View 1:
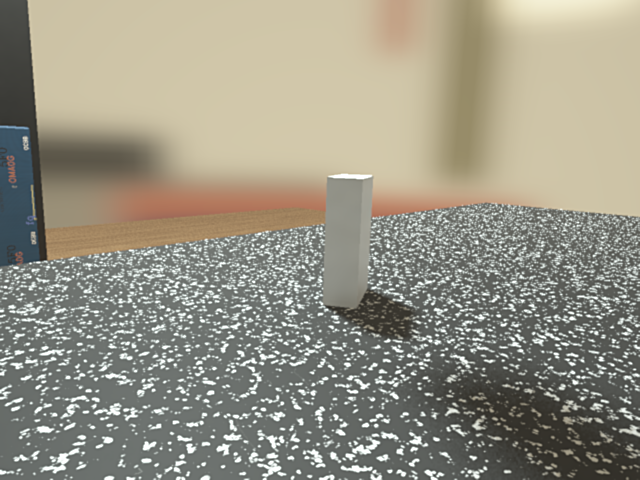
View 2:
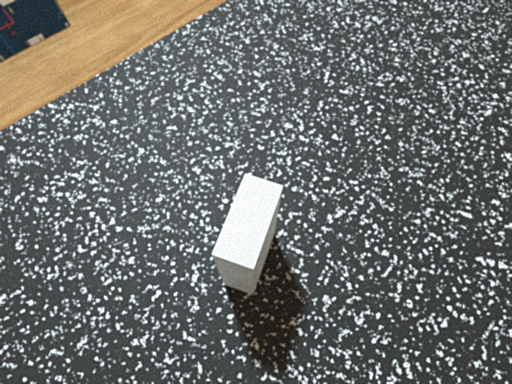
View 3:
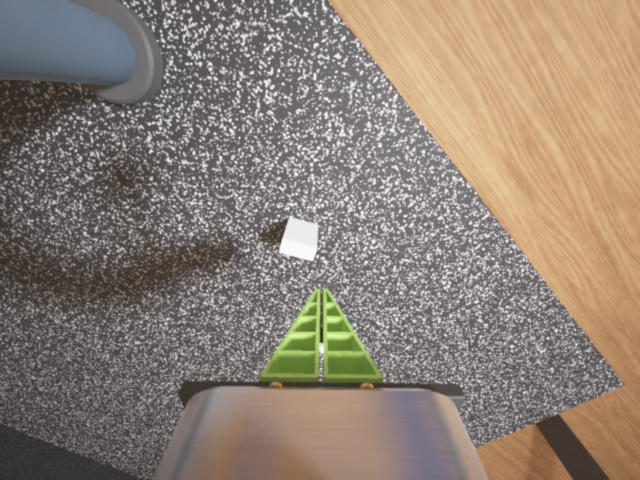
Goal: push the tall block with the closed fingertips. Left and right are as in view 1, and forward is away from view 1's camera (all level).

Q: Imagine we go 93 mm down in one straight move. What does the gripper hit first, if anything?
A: Nothing
